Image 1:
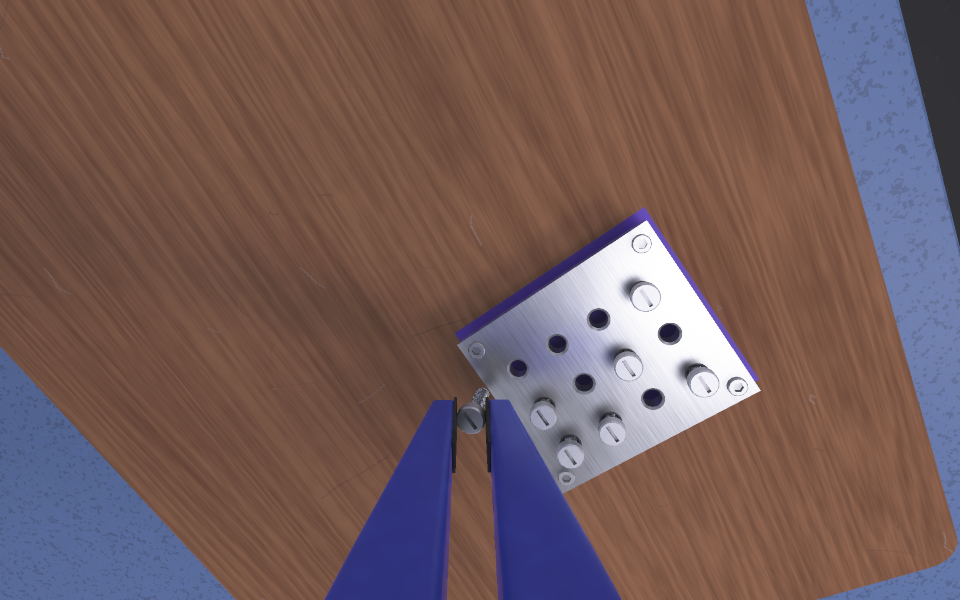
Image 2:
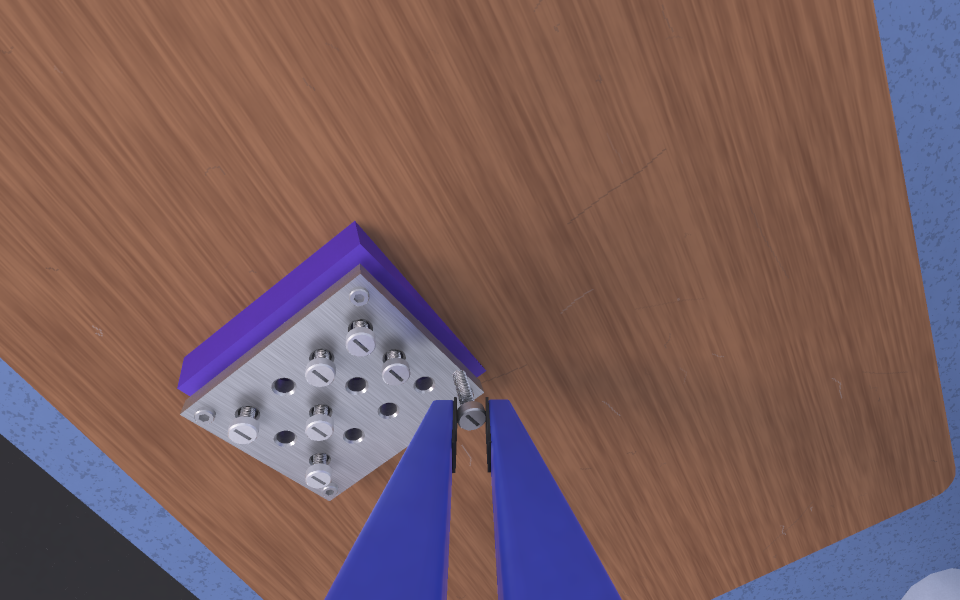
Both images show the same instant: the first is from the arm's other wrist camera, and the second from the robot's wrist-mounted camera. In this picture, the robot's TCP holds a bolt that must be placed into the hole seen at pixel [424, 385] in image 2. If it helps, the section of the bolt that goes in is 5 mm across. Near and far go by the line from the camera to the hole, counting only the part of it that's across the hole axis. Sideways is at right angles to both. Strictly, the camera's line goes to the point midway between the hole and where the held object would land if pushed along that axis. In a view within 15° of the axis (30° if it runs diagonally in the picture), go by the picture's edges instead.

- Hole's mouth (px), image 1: (517, 369)
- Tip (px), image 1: (482, 393)
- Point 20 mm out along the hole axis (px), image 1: (511, 389)
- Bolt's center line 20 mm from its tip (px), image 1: (471, 416)
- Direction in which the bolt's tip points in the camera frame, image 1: [0.18, -0.19, 0.96]
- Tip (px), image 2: (459, 374)
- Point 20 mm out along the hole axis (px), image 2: (432, 423)
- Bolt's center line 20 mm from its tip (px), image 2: (470, 413)
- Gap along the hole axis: 0.6 cm
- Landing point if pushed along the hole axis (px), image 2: (455, 363)
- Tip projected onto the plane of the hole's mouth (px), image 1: (485, 387)

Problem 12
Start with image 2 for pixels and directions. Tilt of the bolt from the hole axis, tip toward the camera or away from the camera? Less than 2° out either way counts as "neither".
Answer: neither

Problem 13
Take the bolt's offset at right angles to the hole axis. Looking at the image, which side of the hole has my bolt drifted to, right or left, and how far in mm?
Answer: Right, 13 mm

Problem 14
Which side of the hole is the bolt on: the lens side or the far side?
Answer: the lens side
